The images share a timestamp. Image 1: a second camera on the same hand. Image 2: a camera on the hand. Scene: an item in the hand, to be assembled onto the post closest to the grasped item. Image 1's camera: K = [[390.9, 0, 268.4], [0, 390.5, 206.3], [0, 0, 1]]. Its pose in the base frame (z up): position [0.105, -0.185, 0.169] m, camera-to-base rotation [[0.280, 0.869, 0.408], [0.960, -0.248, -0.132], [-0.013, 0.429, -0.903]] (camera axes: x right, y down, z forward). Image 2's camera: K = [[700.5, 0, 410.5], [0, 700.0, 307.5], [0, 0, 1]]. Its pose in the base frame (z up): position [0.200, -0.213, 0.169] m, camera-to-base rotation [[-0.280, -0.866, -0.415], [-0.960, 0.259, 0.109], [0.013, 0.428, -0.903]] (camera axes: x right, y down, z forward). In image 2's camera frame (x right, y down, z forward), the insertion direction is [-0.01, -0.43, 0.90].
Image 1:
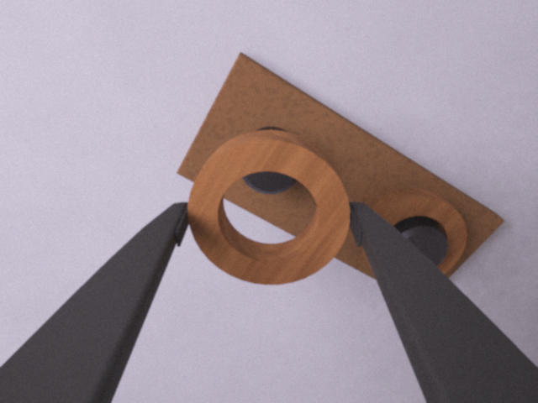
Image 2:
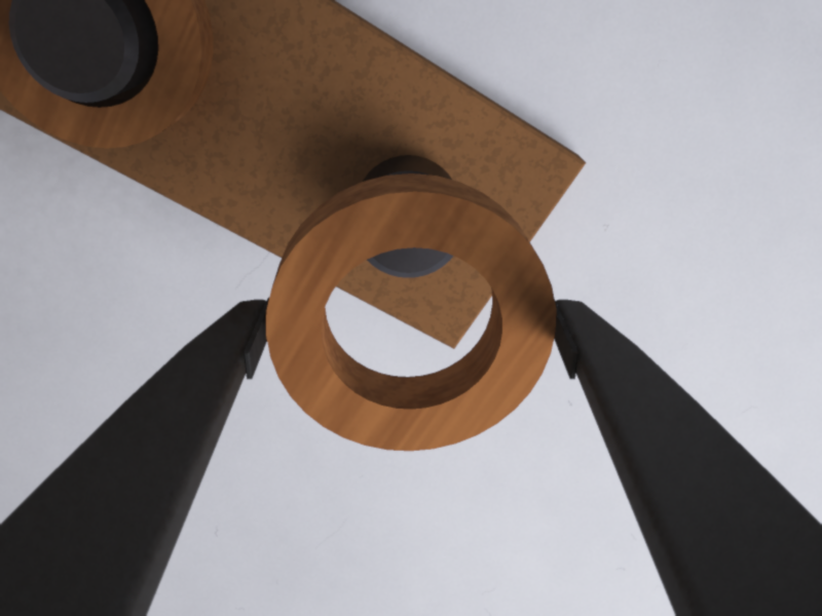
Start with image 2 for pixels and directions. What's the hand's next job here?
Swing the item's rear end 2° left, pivoting on its leading end. Then push it straight on.
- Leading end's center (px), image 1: (269, 203)
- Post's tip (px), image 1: (270, 167)
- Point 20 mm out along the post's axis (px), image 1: (269, 187)
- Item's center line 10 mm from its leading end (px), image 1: (268, 218)
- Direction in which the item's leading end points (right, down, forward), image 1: [0.05, -0.43, 0.90]
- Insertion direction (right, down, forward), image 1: [0.01, -0.43, 0.90]
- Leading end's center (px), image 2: (409, 304)
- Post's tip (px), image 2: (408, 229)
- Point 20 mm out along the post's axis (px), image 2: (409, 264)
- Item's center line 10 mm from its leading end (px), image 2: (412, 332)
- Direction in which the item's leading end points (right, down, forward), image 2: [-0.05, -0.43, 0.90]
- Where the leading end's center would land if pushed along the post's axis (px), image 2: (407, 234)
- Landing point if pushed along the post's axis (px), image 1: (270, 164)
